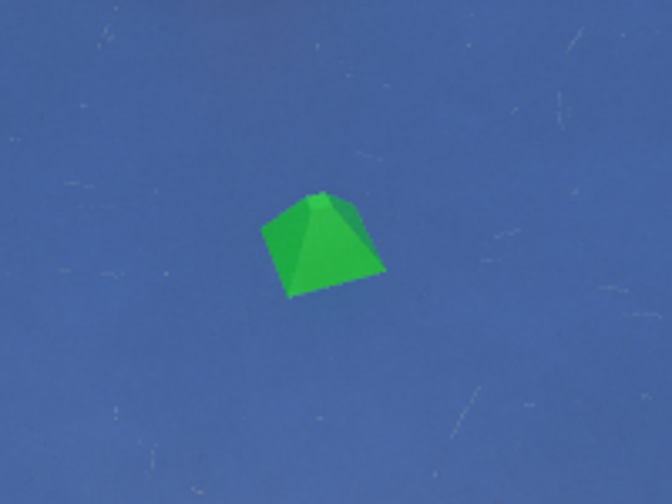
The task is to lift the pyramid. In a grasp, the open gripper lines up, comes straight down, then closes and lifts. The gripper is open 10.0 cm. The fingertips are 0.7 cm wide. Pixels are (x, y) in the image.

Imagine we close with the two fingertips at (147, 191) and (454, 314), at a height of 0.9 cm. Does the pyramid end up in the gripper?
No
